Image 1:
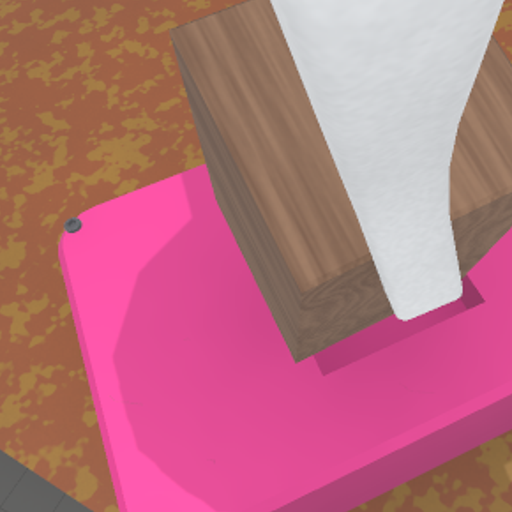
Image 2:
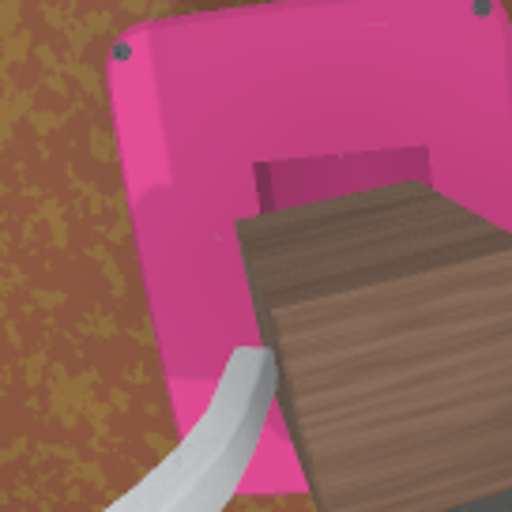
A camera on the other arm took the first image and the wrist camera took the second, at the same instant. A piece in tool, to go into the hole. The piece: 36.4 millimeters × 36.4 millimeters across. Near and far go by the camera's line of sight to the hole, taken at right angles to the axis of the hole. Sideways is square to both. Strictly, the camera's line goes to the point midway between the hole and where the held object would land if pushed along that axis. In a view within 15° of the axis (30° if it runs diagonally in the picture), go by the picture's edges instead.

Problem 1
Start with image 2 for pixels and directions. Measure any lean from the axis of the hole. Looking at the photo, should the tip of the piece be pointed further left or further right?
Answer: It should be pointed further right.

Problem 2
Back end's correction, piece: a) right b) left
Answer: b

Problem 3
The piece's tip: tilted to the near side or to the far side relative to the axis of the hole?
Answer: Far side

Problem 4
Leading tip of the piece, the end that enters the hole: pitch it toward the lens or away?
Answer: Toward the lens

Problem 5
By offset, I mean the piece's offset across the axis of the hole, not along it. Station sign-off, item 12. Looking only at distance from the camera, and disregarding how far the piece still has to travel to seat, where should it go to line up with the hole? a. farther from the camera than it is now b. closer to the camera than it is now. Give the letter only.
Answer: b

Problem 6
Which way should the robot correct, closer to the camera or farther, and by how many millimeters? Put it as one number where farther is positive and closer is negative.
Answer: -5 mm

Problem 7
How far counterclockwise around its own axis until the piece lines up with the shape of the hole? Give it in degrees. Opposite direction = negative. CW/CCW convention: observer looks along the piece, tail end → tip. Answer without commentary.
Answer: -3

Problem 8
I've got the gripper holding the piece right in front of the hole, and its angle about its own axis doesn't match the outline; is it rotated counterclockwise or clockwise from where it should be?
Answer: It's rotated 3° counterclockwise from where it should be.

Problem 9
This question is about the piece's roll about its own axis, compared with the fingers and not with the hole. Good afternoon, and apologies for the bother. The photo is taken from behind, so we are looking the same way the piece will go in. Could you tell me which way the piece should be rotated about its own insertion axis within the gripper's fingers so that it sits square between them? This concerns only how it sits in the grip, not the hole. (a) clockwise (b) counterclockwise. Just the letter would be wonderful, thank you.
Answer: a
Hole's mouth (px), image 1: (367, 270)
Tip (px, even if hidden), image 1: (337, 241)
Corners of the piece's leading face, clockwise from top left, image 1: (220, 202), (373, 135), (455, 279), (297, 359)
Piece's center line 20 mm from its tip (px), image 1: (345, 206)
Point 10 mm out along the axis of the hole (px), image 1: (364, 244)
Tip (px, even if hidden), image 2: (342, 287)
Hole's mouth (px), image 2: (350, 239)
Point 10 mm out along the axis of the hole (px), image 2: (343, 254)
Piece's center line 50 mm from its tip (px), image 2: (410, 377)
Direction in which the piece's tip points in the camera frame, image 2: [-0.35, -0.21, 0.91]
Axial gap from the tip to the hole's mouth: 15 mm
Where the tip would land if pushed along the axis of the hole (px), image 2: (352, 264)
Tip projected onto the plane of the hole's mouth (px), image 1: (344, 279)

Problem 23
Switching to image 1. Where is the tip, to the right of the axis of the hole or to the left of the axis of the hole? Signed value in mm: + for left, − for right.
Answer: 5

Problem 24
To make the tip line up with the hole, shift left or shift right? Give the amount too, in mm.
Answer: Right, 5 mm
